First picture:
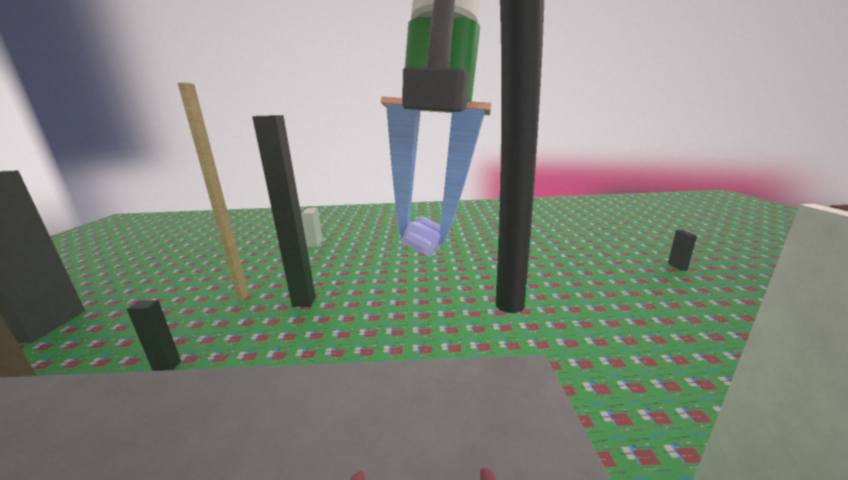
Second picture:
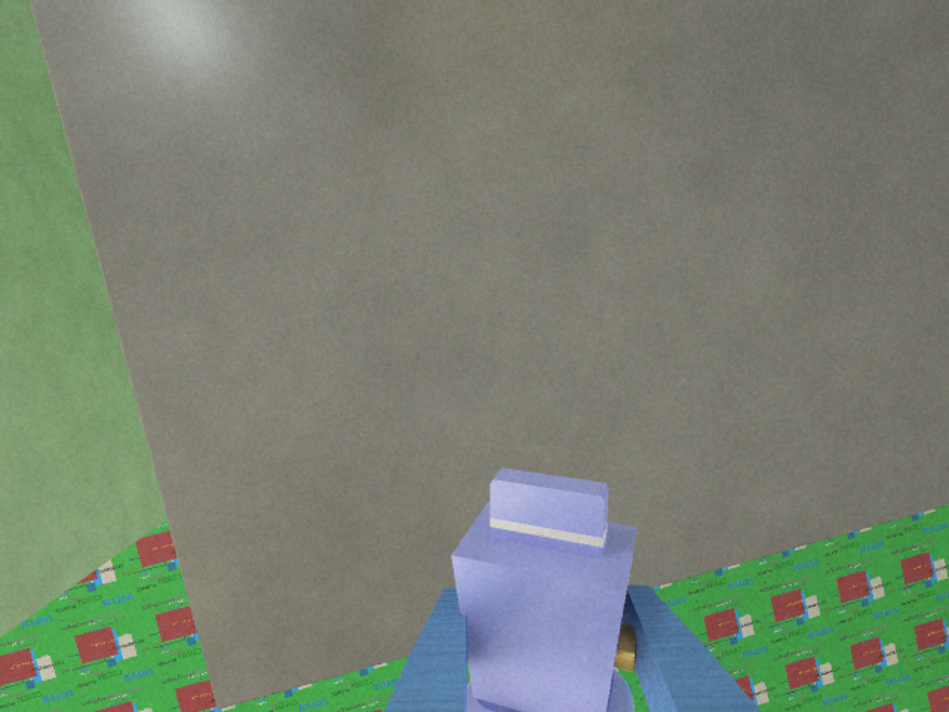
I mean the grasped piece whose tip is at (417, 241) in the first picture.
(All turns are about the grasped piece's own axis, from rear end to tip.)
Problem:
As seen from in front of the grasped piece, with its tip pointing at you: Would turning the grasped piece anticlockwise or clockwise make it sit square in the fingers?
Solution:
anticlockwise

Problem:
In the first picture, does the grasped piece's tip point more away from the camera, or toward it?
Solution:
toward

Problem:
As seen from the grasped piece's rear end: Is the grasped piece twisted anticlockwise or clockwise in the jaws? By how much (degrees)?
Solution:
anticlockwise, 20 degrees
